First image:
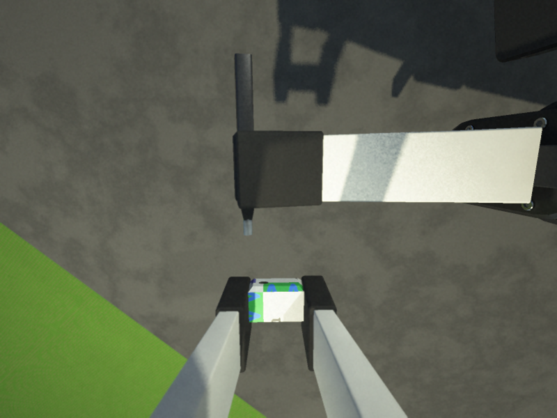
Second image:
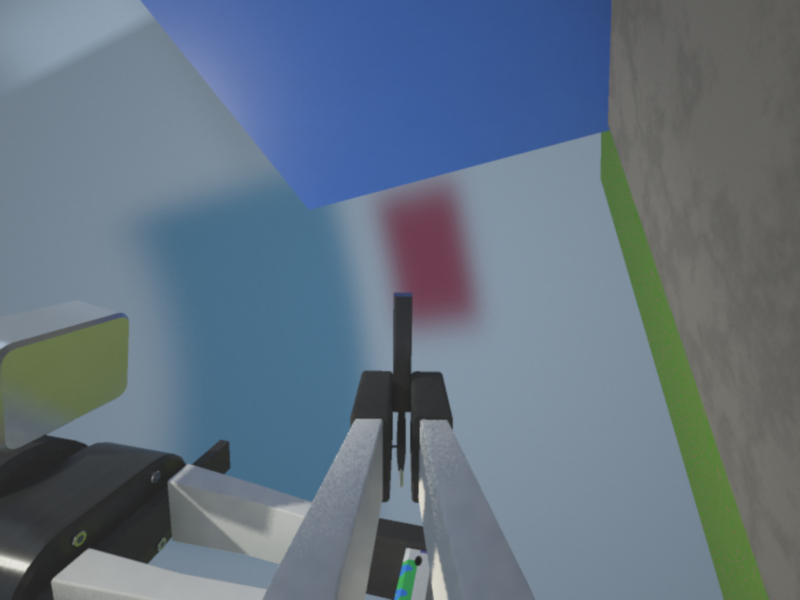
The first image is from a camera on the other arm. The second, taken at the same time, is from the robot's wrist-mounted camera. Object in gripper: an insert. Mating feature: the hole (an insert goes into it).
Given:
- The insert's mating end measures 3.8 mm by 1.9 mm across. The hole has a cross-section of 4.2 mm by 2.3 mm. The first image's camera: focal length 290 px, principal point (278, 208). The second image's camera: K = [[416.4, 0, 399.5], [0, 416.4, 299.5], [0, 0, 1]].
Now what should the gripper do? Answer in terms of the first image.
Turn the insert 11° clockwise, as seen from its rear end. Shift the insert 6.0 mm right and 7.1 mm away from the camera. Then slide it straight in.
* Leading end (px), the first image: (248, 234)
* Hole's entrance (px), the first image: (263, 282)
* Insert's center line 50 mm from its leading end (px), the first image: (244, 105)
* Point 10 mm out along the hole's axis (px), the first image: (263, 261)
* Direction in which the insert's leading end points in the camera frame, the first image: [0.01, 0.98, 0.19]
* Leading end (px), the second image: (400, 484)
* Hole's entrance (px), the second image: (418, 560)
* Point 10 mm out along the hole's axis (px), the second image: (419, 535)
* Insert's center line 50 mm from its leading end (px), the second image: (402, 346)
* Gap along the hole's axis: 24.5 mm
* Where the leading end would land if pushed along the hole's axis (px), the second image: (400, 544)
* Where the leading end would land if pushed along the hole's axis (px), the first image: (249, 290)
